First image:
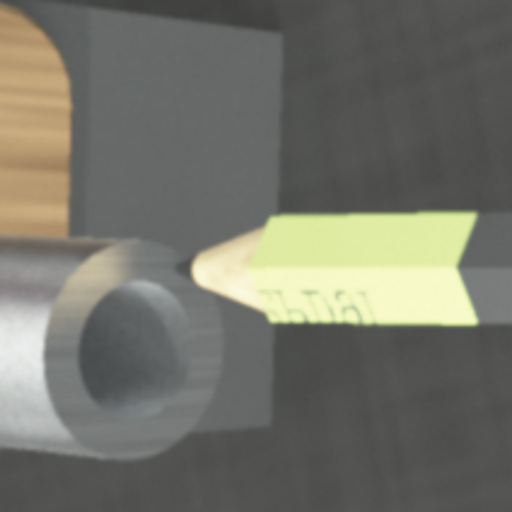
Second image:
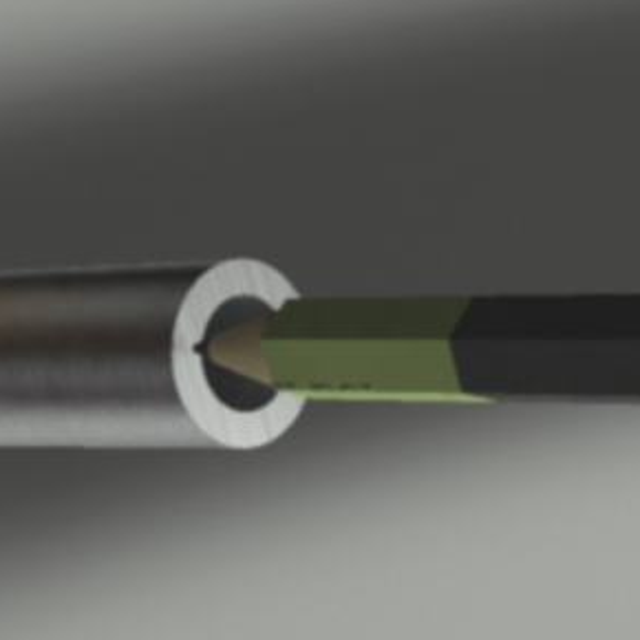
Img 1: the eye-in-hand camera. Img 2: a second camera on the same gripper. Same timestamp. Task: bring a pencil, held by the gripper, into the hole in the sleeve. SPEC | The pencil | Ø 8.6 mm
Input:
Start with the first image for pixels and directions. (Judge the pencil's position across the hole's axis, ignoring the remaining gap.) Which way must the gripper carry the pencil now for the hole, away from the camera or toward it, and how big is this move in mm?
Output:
Toward the camera, 2.3 mm.

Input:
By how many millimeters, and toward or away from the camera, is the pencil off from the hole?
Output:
2.3 mm away from the camera.

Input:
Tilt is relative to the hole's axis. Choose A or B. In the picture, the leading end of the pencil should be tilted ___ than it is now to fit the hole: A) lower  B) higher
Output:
B

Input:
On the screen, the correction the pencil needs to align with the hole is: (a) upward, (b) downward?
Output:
(b) downward

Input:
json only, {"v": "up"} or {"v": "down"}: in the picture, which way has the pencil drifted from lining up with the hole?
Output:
{"v": "up"}
